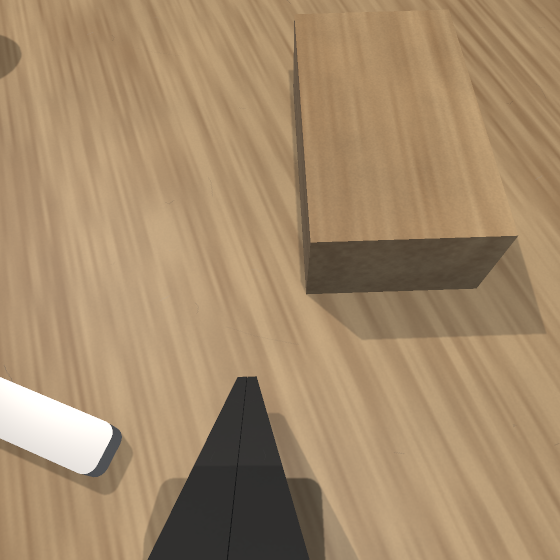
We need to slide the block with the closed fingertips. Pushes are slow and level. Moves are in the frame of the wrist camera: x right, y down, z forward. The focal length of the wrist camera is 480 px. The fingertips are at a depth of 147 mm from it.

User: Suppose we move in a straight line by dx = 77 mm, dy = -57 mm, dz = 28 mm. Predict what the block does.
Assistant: It slides, and turns counterclockwise by about 25° (seen from above).
